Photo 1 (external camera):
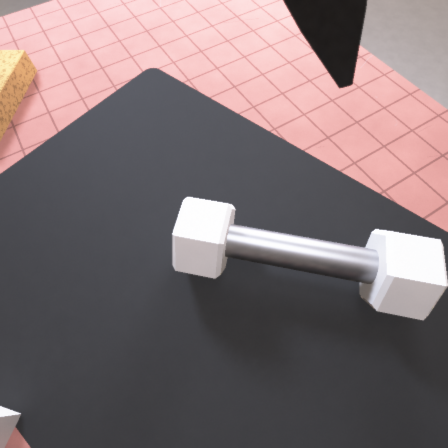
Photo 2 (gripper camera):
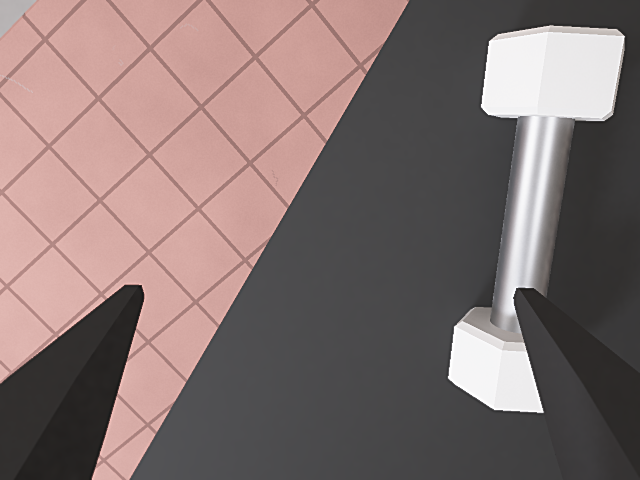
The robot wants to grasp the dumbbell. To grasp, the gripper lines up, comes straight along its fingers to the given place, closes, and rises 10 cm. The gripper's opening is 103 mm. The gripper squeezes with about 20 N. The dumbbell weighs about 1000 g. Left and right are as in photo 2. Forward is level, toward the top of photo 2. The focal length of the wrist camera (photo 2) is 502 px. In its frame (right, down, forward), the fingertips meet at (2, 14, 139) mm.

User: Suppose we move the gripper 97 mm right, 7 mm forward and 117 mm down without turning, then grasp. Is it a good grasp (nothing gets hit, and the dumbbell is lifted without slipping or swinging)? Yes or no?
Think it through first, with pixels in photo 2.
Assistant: Open fingertips: (418, 203) and (626, 204)
Their height above the table: 12 mm
Way in: clear.
The fingers overlap it by 29 mm from their tips.
Width at the pads: 24 mm
Once gripped, the pads press on it head-on.
Weight: about 1000 g
Center of mass: (529, 225)
The pads can hold that.
Answer: Yes

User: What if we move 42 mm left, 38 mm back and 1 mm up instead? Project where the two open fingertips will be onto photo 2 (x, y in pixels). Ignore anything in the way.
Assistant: (10, 412) and (359, 416)

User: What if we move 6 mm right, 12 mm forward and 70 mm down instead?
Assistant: (217, 208) and (470, 209)
